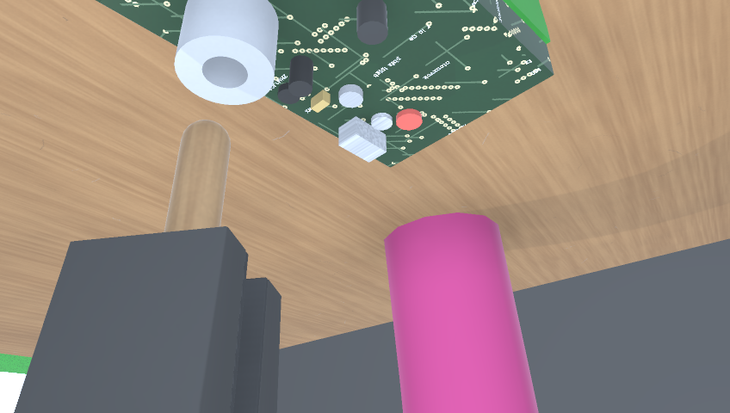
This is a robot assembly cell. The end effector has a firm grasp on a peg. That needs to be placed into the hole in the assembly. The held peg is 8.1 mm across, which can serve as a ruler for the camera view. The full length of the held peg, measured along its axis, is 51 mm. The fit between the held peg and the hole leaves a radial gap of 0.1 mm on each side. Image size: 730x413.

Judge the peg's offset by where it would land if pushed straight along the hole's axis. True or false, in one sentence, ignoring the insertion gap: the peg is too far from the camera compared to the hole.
False, it is not too far from the camera.
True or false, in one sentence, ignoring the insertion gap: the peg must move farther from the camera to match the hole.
True, it must move farther from the camera.
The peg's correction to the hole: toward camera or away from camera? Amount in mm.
Away from camera, 2 mm.
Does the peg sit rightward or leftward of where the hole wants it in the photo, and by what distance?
Leftward, 1 mm
